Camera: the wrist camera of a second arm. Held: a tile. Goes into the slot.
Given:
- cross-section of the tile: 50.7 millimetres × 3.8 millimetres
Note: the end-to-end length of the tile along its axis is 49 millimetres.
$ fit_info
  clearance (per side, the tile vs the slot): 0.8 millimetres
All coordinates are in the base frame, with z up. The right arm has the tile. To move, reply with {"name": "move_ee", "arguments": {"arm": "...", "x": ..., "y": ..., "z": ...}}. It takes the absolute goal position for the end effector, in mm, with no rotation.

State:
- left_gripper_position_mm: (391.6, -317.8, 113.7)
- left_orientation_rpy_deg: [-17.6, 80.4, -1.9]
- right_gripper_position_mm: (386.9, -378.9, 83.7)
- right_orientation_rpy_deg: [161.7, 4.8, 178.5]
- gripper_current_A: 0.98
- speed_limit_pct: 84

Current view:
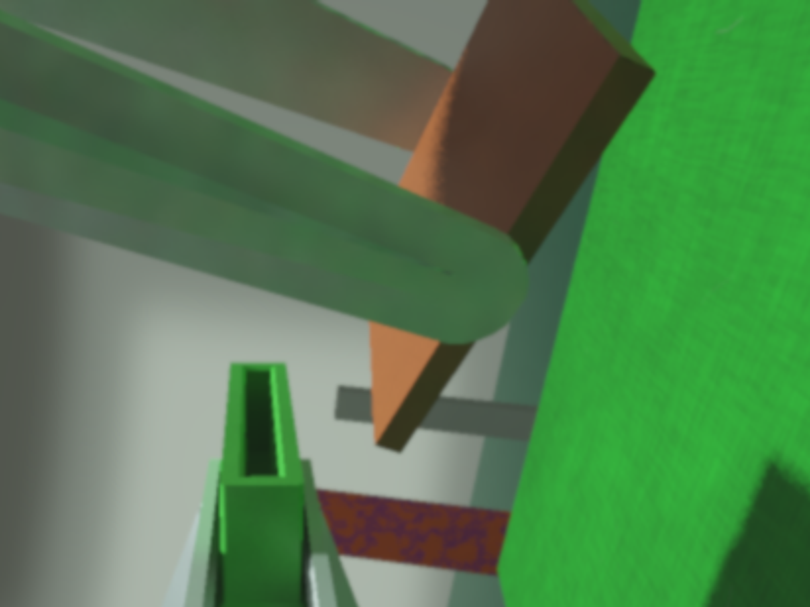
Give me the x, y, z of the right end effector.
(386.9, -378.9, 83.7)
